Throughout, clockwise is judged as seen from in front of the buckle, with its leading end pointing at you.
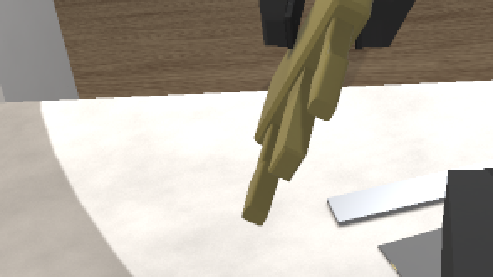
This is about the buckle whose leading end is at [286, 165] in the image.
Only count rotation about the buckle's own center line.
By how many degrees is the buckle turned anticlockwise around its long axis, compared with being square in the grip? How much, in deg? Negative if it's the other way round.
-29
